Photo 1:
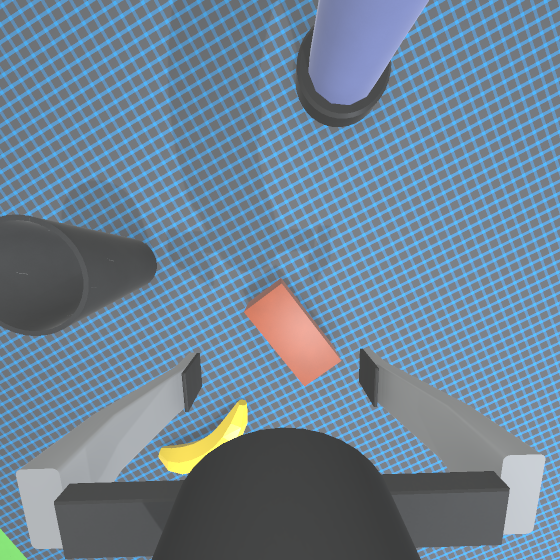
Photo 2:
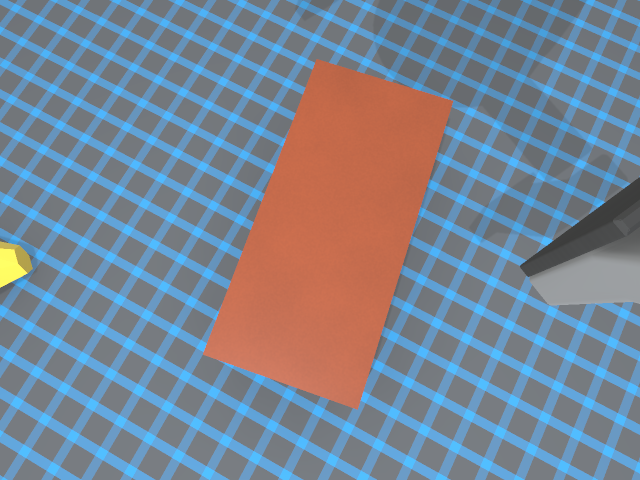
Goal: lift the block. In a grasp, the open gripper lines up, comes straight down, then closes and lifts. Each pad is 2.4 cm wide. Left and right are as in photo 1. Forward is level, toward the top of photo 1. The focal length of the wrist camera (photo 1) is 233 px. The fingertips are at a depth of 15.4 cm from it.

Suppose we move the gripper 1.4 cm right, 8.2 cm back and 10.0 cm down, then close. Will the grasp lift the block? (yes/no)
no
